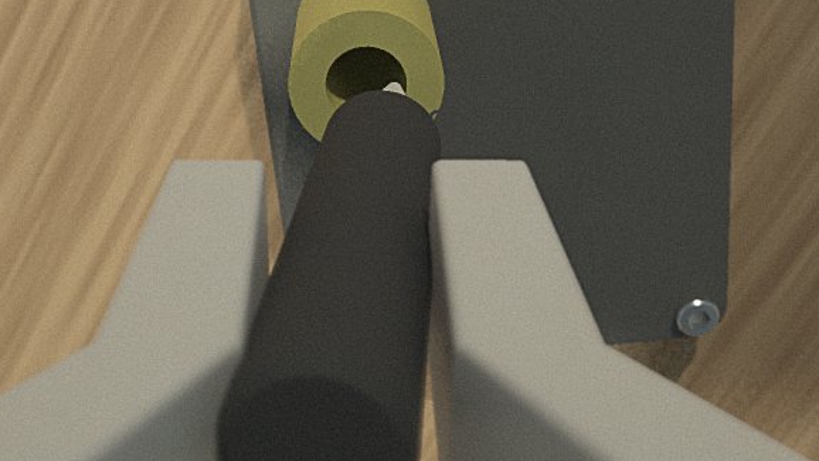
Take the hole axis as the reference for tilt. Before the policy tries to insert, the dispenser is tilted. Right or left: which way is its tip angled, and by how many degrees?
Right, 5.6 degrees
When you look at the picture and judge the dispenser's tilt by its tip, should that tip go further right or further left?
The tip should go further left.
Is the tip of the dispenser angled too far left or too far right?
Too far right
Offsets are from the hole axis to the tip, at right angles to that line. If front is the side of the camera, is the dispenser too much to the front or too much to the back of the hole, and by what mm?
Too much to the back, 0.7 mm.
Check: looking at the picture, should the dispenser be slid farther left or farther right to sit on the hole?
Farther left
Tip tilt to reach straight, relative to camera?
5.1° toward the camera.
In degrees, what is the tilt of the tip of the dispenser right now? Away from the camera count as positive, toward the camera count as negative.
+5.1°
